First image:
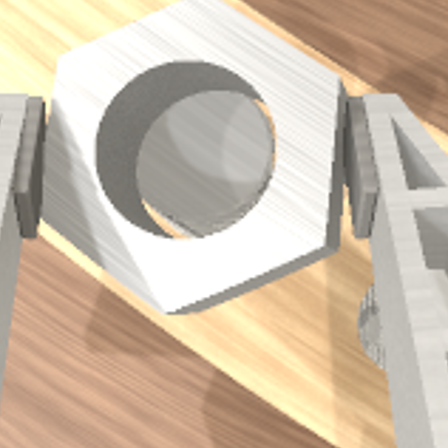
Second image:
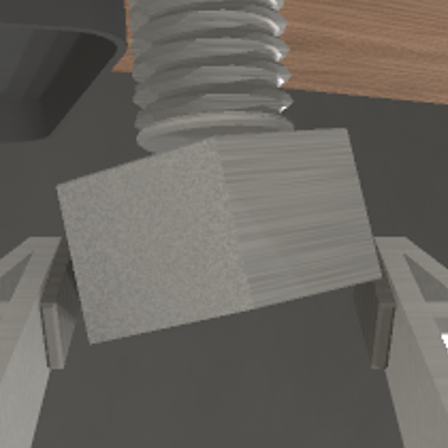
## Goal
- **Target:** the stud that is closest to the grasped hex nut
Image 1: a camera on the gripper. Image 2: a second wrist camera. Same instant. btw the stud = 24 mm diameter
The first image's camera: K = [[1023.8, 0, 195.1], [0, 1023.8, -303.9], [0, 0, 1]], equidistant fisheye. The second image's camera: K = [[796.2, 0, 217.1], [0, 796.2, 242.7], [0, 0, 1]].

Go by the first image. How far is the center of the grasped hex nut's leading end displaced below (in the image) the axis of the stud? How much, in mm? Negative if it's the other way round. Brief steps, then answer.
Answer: Leading end at (215, 168), stud at (197, 146)
Gap along the axis ≈ 4.9 mm
Pushed straight on, it lands at (217, 172)
Its miss has a component of 26.0 px toward the bottom of the picture
Scale that way ≈ 6.29 px/mm
Offset = 26.0 / 6.29 = 4.1 mm
Answer: 4.1
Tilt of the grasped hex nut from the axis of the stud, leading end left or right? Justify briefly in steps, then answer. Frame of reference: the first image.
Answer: Leading end at (215, 168)
20 mm back along its center line: (184, 149)
If it were straight, that would be at (208, 148)
The difference has a component of 23.5 px left
At about 7.74 px/mm, that's 23.5 / 7.74 = 3.0 mm
Its tail end leans asin(3.0 / 20) = 9° that way, so its leading end points right
Answer: right
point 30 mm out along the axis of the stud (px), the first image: (182, 110)
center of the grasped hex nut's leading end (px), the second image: (196, 171)
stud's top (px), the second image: (215, 141)
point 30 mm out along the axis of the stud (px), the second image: (229, 345)
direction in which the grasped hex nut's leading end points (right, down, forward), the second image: [-0.22, -0.97, 0.07]
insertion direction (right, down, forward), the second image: [-0.07, -1.00, 0.07]
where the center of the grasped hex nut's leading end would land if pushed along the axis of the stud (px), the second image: (194, 137)
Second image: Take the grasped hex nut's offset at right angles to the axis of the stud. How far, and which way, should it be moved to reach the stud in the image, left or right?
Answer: 3.0 mm right
